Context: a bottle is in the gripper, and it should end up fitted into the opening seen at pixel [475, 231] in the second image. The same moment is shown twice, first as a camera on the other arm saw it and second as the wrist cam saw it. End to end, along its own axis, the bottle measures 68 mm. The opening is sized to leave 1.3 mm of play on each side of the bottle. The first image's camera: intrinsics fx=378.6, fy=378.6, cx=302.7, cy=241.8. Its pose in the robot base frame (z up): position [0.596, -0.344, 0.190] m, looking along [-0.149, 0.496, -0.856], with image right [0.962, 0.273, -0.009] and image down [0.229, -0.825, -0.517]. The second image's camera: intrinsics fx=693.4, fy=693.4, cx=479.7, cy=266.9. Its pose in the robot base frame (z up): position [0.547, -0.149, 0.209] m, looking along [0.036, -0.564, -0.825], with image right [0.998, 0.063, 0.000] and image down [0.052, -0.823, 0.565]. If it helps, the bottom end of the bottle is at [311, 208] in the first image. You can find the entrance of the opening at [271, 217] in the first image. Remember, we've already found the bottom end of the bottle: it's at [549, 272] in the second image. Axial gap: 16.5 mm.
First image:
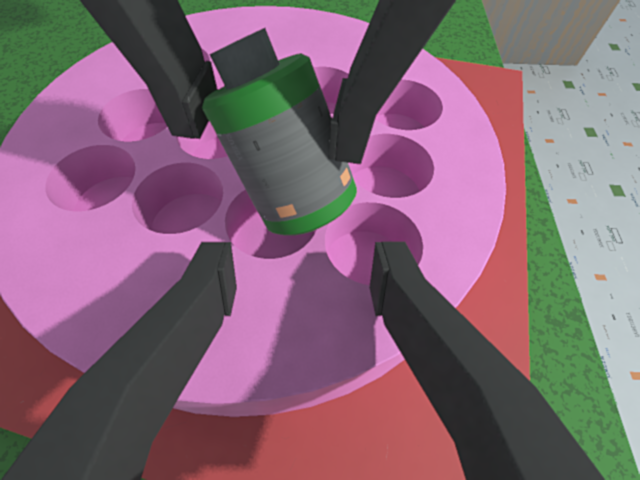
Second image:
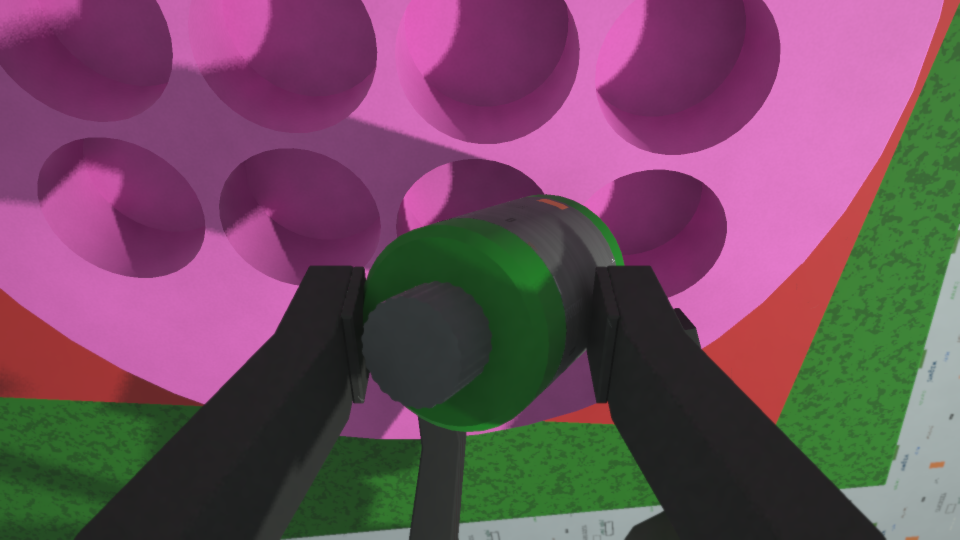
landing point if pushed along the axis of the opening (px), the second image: [544, 239]
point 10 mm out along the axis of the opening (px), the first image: [270, 205]
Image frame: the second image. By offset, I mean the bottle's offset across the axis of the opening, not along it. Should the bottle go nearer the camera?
Yes
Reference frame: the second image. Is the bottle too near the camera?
No
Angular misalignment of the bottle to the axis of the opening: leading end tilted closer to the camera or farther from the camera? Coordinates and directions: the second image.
farther
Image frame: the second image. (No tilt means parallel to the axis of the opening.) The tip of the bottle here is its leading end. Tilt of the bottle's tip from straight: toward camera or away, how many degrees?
Away, 23°
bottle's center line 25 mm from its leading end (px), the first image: [288, 155]
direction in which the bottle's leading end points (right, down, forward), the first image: [0.38, 0.78, 0.50]
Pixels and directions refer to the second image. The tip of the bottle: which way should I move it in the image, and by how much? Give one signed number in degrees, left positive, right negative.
25°
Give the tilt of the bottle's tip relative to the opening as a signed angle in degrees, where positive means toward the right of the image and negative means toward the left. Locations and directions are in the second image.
+25°
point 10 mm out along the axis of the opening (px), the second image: [475, 250]
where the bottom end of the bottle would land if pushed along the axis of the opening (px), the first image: [311, 229]
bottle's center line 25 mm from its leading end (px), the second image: [510, 295]
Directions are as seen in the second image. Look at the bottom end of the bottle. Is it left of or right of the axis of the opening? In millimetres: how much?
19 mm right
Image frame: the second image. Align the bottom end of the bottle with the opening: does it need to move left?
yes
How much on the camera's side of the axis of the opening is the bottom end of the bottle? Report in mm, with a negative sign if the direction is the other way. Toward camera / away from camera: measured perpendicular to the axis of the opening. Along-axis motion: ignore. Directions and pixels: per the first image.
8
